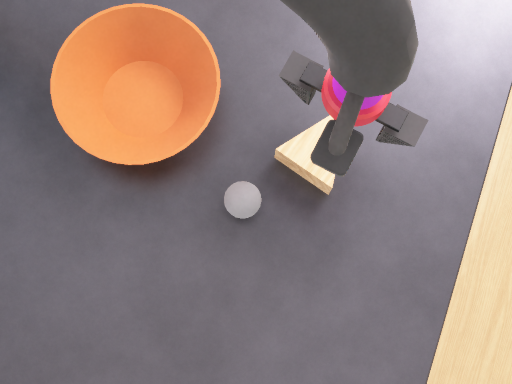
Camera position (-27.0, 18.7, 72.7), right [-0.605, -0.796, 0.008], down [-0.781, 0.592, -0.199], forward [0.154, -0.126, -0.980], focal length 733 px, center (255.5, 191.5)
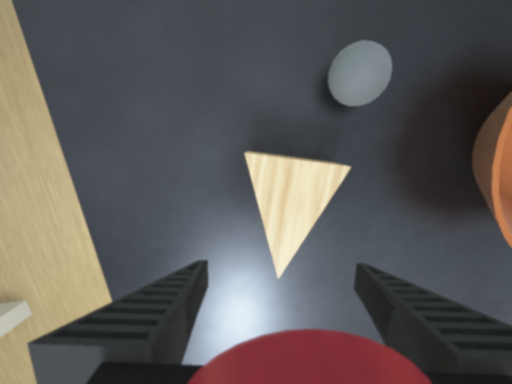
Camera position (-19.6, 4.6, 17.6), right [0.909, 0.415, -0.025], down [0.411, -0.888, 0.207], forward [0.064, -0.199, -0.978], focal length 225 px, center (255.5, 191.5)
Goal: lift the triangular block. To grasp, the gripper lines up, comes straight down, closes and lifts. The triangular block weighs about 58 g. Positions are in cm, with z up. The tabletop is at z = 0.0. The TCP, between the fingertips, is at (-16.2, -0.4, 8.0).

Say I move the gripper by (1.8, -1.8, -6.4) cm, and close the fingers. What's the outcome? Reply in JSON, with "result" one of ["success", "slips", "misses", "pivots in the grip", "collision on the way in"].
{"result": "success"}

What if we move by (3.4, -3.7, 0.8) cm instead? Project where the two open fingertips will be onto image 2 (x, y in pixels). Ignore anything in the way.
(241, 372) and (385, 377)

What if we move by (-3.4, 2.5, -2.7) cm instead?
(180, 185) and (304, 187)

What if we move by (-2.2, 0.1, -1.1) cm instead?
(174, 242) and (308, 245)

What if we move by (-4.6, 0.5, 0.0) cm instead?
(119, 225) and (270, 228)
